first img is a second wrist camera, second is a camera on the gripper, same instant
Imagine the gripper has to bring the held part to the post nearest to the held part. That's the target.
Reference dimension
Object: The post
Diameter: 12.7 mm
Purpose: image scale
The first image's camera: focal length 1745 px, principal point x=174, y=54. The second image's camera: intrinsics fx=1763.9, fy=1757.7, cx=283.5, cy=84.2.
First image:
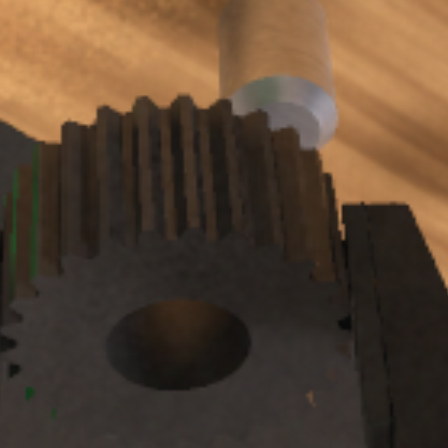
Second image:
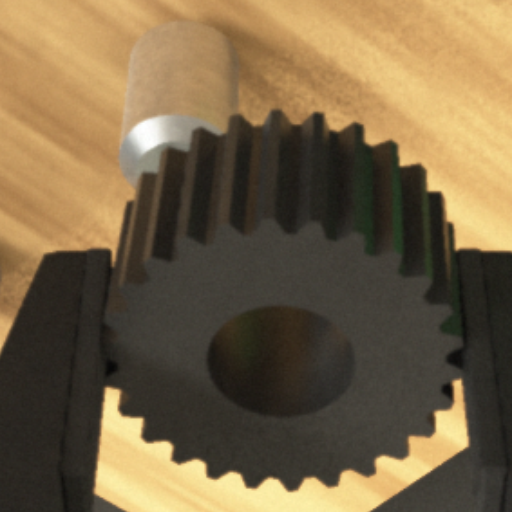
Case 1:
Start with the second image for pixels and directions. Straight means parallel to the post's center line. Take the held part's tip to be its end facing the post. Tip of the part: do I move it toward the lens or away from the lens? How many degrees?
Toward the lens, 5°

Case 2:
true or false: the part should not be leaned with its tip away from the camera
true
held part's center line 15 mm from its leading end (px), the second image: x=281, y=346
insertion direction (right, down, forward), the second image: [0.00, -0.61, 0.79]
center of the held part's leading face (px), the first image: x=170, y=213
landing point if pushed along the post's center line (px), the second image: x=287, y=173
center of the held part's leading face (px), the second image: x=287, y=247
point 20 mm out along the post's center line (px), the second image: x=166, y=305
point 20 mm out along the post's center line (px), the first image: x=289, y=263

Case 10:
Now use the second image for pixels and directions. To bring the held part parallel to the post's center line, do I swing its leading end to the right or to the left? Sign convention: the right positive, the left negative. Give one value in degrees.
-2

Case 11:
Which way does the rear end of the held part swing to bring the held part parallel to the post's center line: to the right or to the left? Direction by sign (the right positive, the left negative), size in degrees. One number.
+2
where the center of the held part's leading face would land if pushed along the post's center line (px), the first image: x=170, y=139
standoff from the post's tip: 11.6 mm
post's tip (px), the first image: x=280, y=132
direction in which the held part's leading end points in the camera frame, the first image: [-0.04, -0.67, 0.74]
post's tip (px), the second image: x=176, y=172
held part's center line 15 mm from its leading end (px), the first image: x=177, y=327
